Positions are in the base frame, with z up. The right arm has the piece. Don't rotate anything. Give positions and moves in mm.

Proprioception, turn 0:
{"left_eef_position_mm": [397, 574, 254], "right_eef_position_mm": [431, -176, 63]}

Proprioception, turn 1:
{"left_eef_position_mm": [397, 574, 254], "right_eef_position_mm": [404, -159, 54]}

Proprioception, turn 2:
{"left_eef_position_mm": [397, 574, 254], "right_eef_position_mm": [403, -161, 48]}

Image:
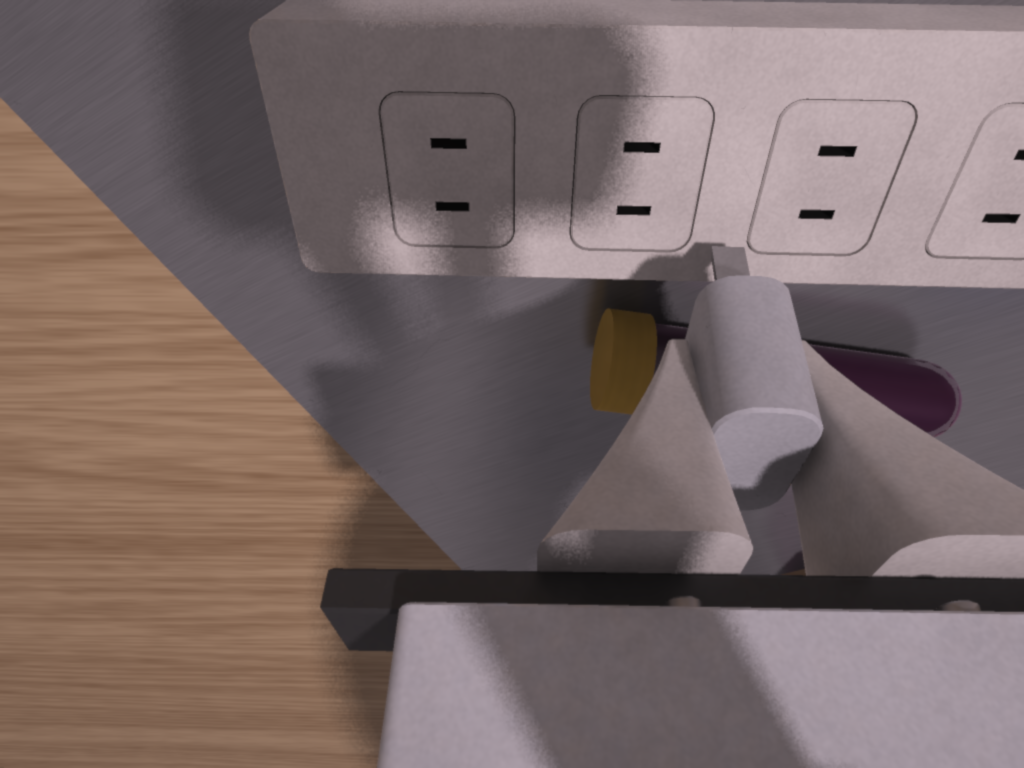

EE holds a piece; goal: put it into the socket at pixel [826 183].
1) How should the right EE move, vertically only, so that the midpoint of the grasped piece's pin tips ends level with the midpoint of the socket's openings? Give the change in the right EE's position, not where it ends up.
[0, 0, -4]
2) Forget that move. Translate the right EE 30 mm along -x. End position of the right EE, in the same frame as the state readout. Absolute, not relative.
[373, -161, 48]
